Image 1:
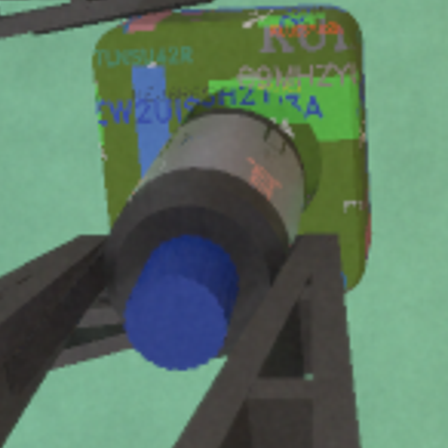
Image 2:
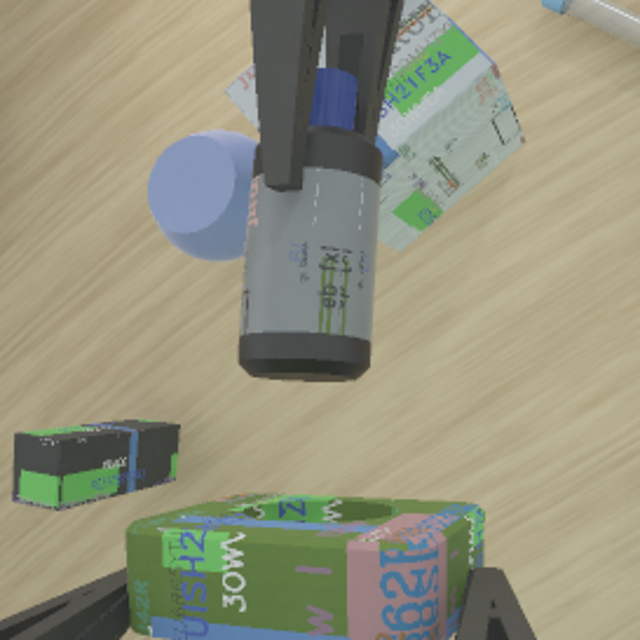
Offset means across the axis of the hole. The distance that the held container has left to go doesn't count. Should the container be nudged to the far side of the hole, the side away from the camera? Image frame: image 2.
No
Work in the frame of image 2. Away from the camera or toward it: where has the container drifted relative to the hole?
Away from it
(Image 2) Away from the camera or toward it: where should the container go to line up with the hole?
Toward it
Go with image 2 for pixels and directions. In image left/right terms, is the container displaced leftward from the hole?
Yes
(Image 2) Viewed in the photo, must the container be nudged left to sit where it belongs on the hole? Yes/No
No
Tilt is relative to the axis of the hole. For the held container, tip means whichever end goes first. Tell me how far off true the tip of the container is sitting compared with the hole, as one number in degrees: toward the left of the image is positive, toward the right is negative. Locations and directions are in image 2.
2°
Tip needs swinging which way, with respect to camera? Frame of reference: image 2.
Away from the camera.
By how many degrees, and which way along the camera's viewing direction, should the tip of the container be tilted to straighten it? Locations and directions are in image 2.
4° away from the camera
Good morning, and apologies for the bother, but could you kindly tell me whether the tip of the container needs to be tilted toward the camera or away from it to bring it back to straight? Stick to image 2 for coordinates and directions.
Away
